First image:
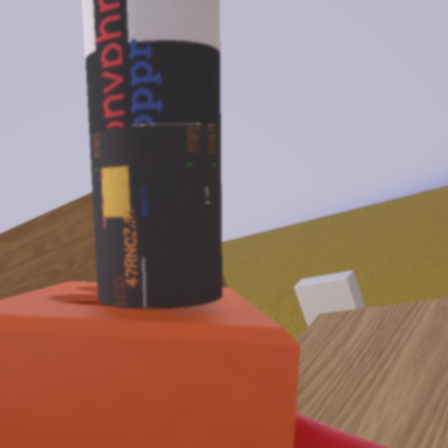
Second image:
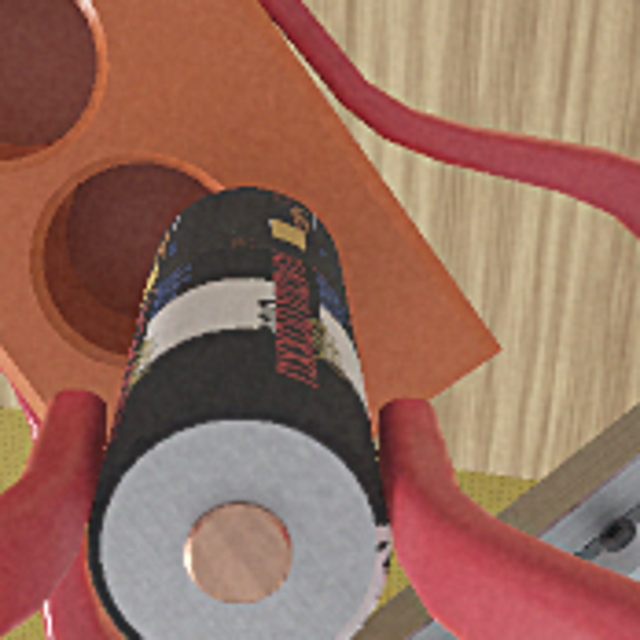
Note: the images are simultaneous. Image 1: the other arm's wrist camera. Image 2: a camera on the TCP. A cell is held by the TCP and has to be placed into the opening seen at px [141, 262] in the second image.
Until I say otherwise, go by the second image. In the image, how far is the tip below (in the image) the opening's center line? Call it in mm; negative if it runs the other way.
1.7
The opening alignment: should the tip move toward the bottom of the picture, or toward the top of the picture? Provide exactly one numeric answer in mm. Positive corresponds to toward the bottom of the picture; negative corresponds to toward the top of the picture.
-1.7
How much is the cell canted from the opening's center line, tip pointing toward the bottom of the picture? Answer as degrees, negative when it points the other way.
-6
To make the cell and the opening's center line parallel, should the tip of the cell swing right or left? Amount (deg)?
0°
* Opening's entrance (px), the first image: (114, 299)
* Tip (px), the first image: (160, 298)
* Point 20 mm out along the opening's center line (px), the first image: (118, 189)
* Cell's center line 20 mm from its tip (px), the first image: (156, 177)
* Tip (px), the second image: (247, 278)
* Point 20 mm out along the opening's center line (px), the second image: (127, 292)
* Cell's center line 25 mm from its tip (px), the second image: (245, 347)
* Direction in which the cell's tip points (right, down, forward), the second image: [-0.04, -0.24, 0.97]
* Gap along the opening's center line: 1.2 mm
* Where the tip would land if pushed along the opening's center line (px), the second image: (247, 276)
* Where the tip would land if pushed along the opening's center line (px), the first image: (159, 305)
